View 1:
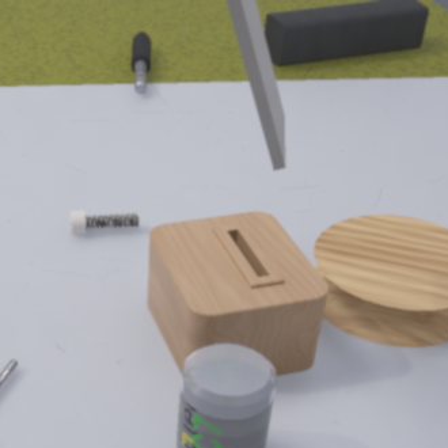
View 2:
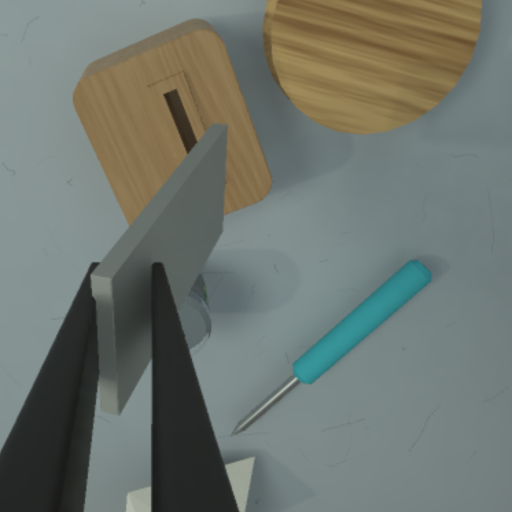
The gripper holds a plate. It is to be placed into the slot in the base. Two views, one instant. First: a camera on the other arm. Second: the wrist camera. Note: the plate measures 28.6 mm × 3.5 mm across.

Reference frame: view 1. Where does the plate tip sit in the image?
[279, 142]

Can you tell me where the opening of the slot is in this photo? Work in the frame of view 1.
[247, 252]

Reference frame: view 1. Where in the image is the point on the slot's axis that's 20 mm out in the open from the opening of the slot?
[254, 198]

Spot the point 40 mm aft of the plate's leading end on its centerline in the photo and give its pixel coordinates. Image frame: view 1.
[246, 18]

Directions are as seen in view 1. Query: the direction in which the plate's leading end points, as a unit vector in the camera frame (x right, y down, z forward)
[0.36, 0.64, 0.68]

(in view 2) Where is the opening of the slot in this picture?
[188, 137]

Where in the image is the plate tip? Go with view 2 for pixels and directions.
[218, 179]

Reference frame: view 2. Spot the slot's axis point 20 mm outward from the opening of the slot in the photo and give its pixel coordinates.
[191, 156]

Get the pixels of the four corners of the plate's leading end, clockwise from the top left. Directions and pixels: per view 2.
[213, 122], [227, 124], [223, 231], [209, 229]

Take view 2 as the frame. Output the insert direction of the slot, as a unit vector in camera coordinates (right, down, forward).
[0.00, -0.42, 0.91]

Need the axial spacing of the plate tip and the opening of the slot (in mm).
39.5 mm

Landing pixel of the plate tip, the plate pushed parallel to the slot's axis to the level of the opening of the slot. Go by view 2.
[206, 137]

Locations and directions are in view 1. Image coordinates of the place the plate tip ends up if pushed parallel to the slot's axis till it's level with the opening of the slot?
[264, 253]

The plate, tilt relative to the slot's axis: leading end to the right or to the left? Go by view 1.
Right

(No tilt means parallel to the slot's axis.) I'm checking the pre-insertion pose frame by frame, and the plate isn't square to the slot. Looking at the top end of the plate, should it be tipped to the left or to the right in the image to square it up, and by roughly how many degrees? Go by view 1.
To the right, about 20°

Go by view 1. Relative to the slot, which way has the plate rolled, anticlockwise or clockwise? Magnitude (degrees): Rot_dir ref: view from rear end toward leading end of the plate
Clockwise, 23°

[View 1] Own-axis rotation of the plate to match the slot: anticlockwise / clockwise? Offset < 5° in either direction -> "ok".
Anticlockwise

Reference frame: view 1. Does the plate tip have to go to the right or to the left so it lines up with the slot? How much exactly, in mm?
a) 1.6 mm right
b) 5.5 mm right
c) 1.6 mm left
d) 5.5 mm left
d

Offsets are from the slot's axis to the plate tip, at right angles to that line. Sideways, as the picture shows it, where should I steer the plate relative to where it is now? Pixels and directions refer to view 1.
Further left

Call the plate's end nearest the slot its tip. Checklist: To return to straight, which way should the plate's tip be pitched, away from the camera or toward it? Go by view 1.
The tip should be pitched 8° toward the camera.

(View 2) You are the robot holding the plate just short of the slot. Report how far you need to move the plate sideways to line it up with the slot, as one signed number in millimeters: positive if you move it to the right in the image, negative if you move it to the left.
-5.3 mm

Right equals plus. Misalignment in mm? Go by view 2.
5.3 mm
